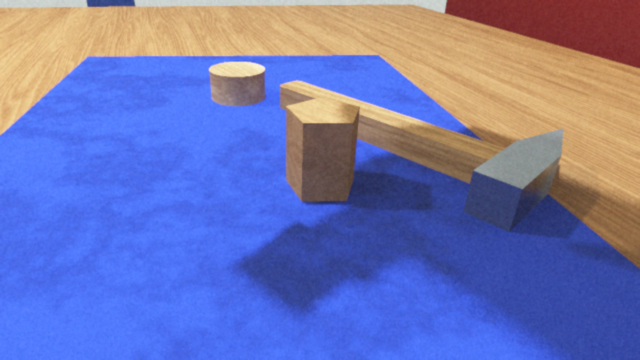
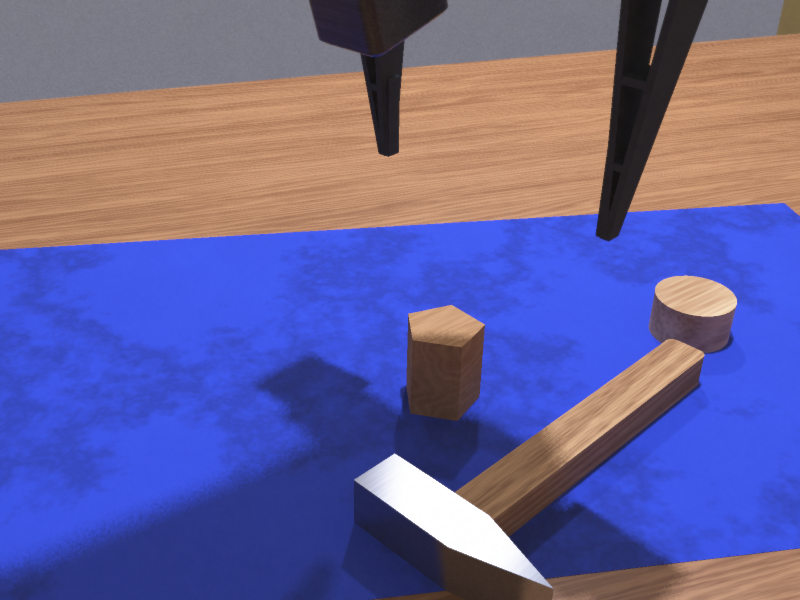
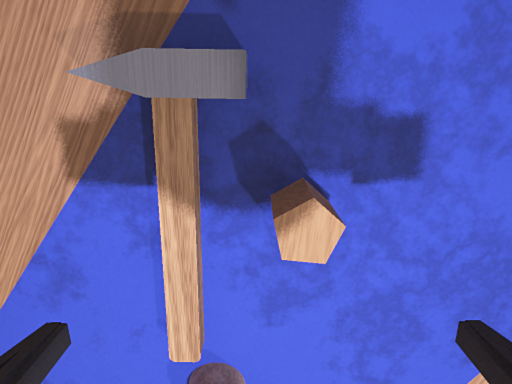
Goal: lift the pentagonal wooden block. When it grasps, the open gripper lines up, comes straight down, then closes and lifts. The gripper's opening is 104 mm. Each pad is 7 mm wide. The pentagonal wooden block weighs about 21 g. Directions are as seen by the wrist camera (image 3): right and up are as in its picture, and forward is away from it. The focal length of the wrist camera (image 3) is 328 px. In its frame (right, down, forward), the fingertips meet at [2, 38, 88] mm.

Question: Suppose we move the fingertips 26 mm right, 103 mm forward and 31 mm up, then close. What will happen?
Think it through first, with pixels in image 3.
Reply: Open fingertips: [213, 204] and [392, 202]
Their height above the table: 10 mm
Way in: clear.
The fingers overlap it by 32 mm from their tips.
Width at the pads: 35 mm
Once gripped, the pads press on it head-on.
Weight: about 21 g
Center of mass: [302, 219], 6 mm horizontally from the middle of where it's gripped
The pads can hold that.
Answer: It's held firmly, and lifts cleanly.

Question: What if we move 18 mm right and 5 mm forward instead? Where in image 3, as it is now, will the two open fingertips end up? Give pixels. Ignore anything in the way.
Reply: [143, 324] and [508, 322]

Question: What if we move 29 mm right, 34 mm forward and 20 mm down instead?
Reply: [199, 347] and [478, 346]

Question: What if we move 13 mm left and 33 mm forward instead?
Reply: [85, 294] and [366, 293]

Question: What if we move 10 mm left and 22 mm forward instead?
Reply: [75, 305] and [385, 303]

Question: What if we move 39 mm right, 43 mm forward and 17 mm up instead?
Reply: [226, 245] and [487, 242]
